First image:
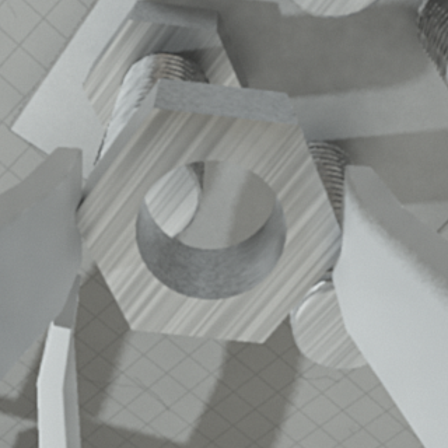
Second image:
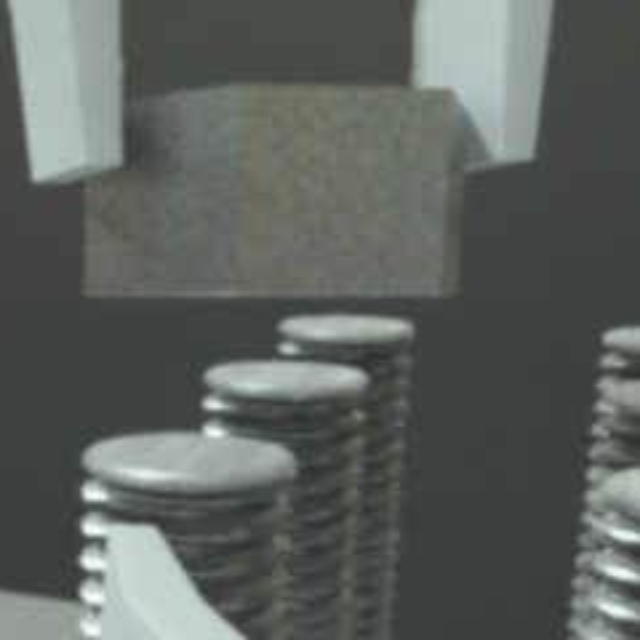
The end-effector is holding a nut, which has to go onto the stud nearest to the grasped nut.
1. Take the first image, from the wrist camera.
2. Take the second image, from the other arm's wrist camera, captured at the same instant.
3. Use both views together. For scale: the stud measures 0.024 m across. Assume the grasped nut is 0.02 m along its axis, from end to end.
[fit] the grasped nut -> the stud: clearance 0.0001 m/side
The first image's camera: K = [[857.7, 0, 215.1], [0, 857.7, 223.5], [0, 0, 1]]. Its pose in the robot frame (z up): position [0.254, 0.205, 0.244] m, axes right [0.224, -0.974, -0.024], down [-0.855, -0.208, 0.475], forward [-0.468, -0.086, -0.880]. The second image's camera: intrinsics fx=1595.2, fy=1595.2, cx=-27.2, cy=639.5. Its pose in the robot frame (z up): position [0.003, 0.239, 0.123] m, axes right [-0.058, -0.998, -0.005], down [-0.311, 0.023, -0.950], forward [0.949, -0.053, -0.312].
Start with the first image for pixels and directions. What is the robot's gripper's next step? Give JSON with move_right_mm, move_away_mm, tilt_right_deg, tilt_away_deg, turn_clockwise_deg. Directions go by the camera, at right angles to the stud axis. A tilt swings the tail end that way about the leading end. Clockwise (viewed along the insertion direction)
{"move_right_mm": -12.4, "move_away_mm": 11.4, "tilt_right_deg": -1, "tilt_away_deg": 6, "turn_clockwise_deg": 0}
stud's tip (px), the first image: [144, 196]
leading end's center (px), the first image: [210, 188]
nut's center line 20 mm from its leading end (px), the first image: [211, 231]
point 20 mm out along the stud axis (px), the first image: [133, 244]
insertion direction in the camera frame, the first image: [0.02, -0.47, 0.88]
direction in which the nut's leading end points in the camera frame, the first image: [-0.01, -0.38, 0.92]
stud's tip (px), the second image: [189, 452]
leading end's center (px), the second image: [274, 295]
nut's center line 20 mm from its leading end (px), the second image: [281, 112]
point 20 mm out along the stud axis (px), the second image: [196, 265]
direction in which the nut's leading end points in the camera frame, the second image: [0.00, 0.98, 0.21]
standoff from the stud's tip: 15.4 mm
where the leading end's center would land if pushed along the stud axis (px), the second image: [267, 429]
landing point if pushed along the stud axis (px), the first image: [212, 154]
